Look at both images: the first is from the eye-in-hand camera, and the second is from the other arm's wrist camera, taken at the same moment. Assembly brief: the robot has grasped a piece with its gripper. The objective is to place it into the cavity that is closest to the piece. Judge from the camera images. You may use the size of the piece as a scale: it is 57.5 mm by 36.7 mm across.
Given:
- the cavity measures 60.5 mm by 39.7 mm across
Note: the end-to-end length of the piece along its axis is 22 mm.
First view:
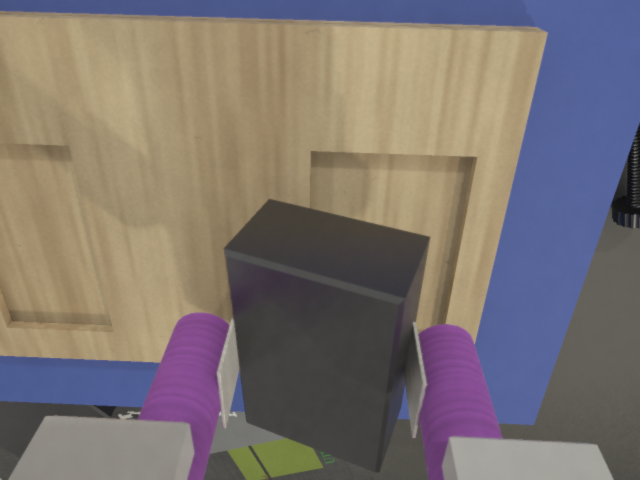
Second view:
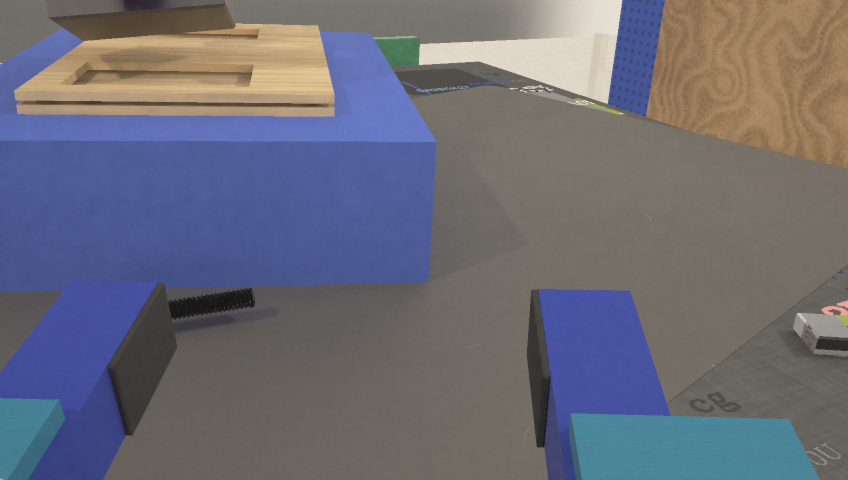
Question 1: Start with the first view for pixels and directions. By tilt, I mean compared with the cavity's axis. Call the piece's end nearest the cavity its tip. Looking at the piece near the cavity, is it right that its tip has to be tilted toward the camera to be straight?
No
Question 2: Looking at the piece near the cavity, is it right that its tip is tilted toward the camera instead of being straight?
Yes
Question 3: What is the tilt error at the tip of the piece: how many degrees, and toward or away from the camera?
4° toward the camera
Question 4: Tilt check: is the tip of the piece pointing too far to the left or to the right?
right
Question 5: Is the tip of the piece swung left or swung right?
It's swung right.
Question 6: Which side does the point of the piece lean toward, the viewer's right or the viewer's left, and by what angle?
The viewer's right, 21°
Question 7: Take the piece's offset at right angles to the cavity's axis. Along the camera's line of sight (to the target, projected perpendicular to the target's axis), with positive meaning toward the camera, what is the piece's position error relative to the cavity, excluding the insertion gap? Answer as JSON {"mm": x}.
{"mm": -4.2}
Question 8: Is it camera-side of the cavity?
No.
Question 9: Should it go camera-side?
Yes.
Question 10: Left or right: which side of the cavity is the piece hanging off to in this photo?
left
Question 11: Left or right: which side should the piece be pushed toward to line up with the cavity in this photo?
right
